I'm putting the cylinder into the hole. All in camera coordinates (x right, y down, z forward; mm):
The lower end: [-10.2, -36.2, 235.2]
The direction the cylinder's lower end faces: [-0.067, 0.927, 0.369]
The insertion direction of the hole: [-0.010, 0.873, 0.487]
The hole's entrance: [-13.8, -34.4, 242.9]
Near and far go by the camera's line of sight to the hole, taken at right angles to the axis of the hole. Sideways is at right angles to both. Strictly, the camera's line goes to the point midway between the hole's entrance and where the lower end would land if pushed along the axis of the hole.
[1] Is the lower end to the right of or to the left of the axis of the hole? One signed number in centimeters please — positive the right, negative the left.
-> +0.32
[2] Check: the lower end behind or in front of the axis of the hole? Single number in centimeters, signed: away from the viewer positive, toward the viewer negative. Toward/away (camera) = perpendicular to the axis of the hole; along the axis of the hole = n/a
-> -0.61
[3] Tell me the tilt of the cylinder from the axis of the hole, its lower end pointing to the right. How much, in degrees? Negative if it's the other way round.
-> -3.6
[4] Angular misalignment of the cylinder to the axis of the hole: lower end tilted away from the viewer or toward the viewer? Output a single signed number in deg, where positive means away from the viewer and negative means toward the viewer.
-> -7.3
